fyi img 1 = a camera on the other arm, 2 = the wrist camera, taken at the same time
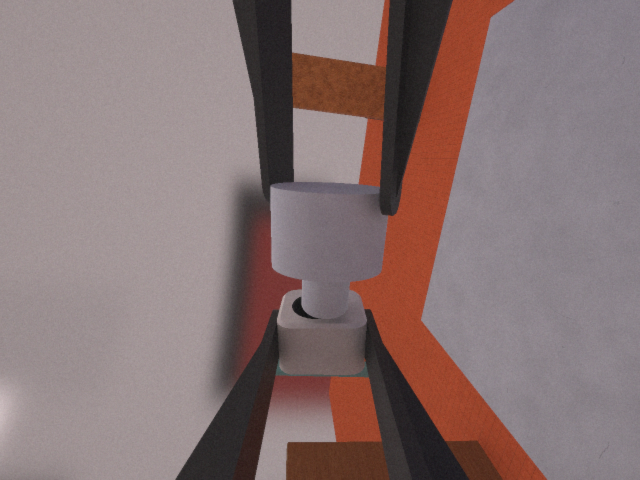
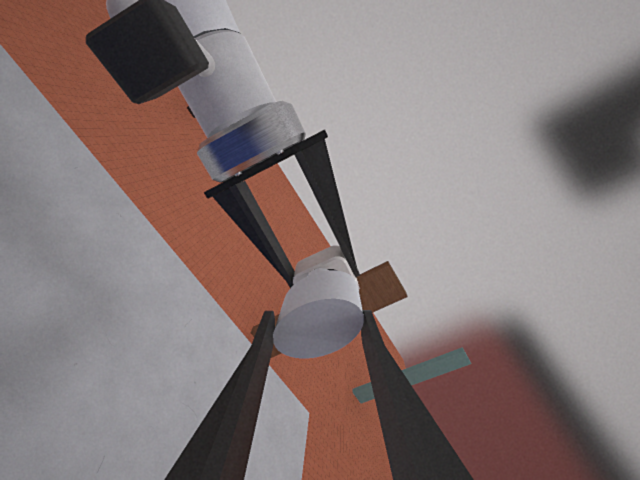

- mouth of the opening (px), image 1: (316, 305)
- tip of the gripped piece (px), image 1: (324, 306)
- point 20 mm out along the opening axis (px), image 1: (316, 273)
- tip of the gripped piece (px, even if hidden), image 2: (321, 282)
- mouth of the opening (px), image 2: (329, 284)
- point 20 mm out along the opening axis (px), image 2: (330, 295)
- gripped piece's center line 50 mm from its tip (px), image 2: (318, 315)
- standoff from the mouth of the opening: 3 mm
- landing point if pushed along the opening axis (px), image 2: (321, 280)
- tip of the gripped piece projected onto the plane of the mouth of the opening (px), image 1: (324, 311)

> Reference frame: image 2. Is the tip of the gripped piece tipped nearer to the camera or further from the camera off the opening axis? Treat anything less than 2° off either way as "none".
none

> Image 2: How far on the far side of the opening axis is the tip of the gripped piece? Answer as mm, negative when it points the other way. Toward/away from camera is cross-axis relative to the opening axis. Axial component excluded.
-4

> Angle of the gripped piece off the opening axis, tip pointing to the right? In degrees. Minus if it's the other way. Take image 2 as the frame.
3

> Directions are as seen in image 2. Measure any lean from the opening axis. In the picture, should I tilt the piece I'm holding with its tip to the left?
Yes

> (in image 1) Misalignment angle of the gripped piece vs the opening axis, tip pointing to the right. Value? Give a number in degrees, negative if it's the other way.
-2
